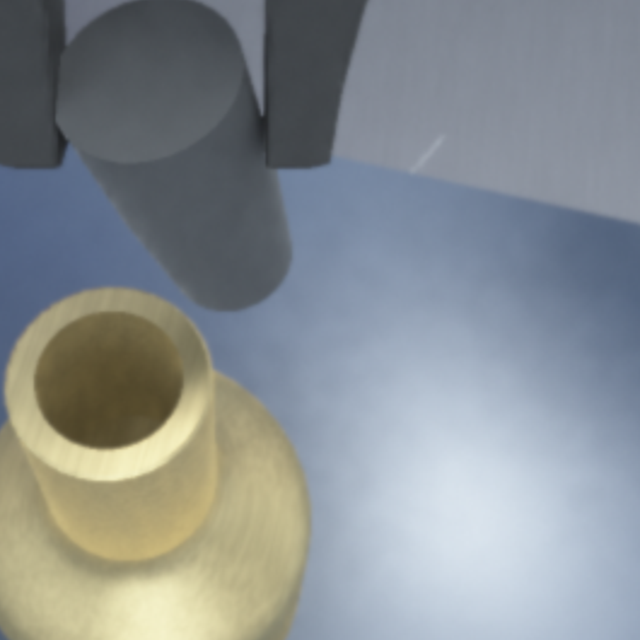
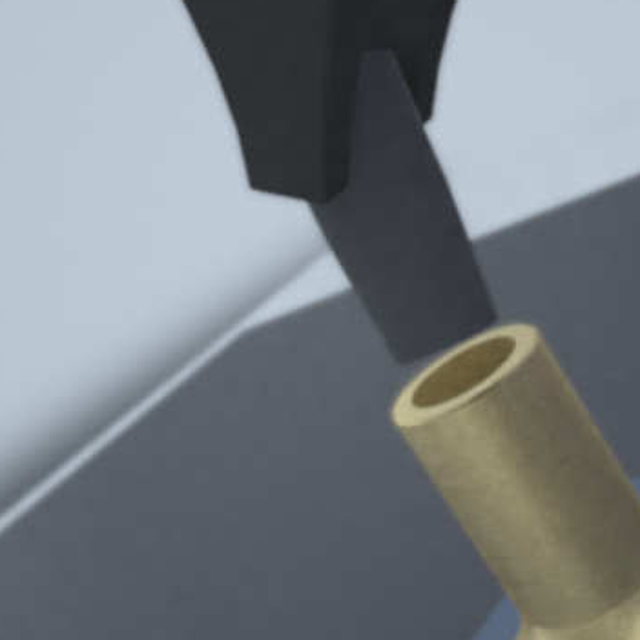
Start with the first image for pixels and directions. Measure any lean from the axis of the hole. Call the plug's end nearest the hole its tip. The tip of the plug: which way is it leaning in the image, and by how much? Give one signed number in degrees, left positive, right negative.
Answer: -12°
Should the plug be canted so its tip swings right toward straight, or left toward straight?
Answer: Left
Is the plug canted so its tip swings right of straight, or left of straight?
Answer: Right
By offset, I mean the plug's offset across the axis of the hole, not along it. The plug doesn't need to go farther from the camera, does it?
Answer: No, it doesn't.
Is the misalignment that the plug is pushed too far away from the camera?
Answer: Yes
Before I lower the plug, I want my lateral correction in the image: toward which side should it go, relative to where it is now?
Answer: The left.
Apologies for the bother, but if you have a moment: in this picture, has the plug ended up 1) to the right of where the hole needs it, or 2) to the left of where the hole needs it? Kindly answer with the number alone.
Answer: 1
